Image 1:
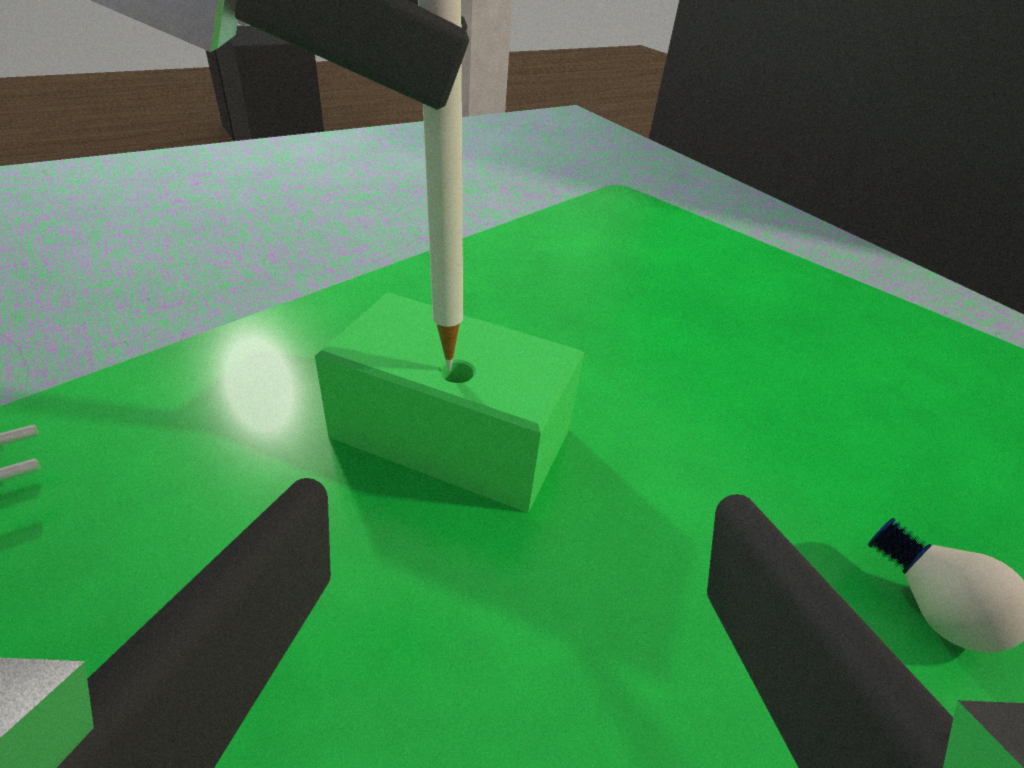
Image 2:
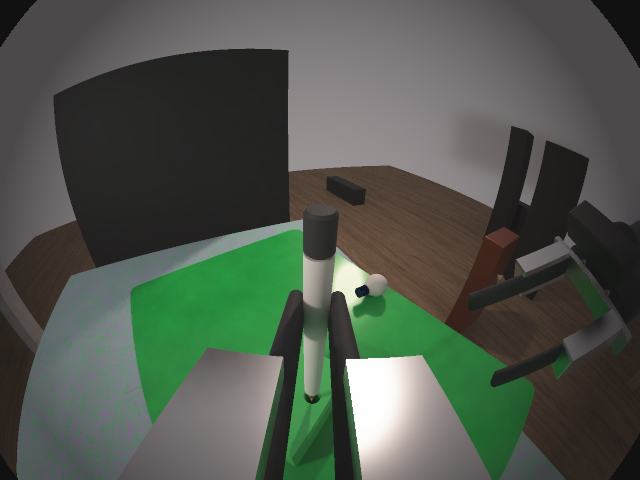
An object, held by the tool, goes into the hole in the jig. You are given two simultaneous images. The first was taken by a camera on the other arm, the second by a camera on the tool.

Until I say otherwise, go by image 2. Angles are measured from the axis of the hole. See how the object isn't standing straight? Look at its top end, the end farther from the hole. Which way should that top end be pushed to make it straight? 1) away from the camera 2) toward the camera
1
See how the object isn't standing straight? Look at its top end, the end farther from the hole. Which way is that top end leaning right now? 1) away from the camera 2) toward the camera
2
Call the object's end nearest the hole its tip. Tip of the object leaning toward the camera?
No
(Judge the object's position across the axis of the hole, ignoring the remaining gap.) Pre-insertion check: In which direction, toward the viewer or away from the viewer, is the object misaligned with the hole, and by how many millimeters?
Toward the viewer, 2.9 mm
